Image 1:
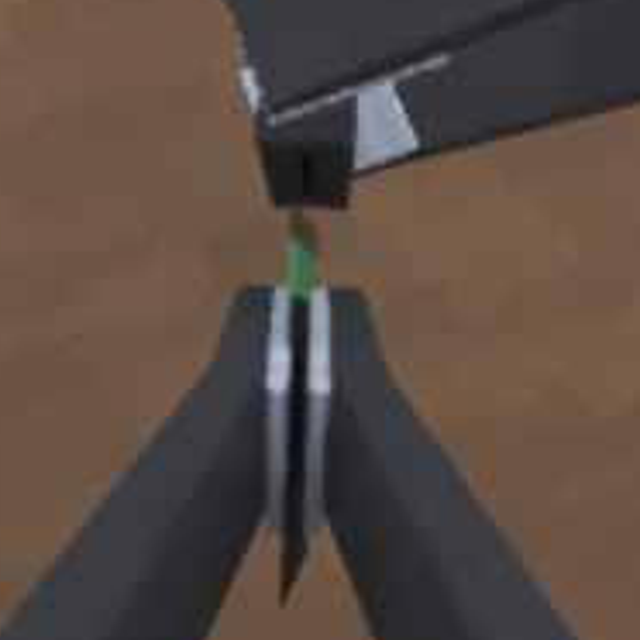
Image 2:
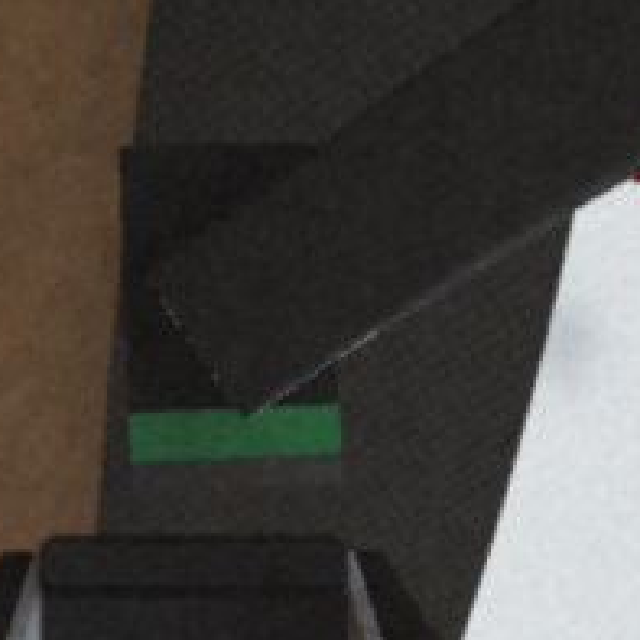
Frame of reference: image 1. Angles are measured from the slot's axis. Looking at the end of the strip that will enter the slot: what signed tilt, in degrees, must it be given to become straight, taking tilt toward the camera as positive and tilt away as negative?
-3°
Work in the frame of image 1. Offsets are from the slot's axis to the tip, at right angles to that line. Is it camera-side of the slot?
Yes.
